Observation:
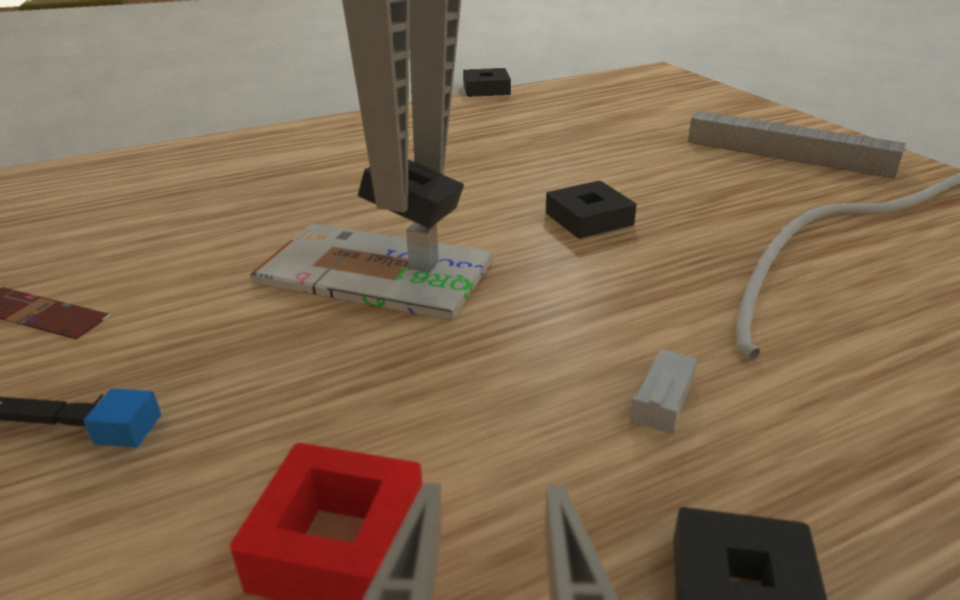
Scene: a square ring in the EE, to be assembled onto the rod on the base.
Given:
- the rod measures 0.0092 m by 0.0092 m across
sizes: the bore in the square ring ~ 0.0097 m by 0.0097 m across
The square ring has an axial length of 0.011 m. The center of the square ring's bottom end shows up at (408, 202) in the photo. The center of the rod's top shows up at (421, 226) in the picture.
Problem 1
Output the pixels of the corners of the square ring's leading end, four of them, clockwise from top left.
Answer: (355, 195), (390, 178), (457, 208), (429, 229)

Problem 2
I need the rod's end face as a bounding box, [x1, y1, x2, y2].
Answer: [406, 220, 436, 233]

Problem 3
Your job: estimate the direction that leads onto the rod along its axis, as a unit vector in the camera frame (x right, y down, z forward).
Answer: [0.01, 0.84, 0.54]

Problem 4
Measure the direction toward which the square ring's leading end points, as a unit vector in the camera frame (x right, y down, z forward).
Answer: [-0.32, 0.83, 0.45]

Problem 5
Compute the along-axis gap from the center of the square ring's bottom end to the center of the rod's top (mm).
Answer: 9.7 mm

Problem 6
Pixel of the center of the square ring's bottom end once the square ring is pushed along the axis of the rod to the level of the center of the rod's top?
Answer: (410, 224)

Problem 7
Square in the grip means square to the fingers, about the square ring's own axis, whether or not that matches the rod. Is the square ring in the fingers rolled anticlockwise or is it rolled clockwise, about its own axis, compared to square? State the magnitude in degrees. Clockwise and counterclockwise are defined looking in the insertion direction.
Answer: anticlockwise, 1 deg

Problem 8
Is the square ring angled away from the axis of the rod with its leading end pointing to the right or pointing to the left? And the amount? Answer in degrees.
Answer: left, 20 deg

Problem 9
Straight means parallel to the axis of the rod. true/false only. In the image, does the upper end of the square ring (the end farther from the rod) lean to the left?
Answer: false

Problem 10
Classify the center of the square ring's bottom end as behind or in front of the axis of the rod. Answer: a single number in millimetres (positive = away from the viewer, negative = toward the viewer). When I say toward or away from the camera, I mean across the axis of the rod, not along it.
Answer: +2.1

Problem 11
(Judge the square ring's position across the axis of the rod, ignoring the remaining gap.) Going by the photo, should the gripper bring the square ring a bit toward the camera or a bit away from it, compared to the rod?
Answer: A bit toward the camera, 2.1 mm.

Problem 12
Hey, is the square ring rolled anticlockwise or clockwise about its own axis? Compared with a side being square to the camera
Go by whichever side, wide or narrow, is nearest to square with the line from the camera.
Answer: clockwise

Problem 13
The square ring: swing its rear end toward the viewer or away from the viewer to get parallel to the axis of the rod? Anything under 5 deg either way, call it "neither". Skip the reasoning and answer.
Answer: neither
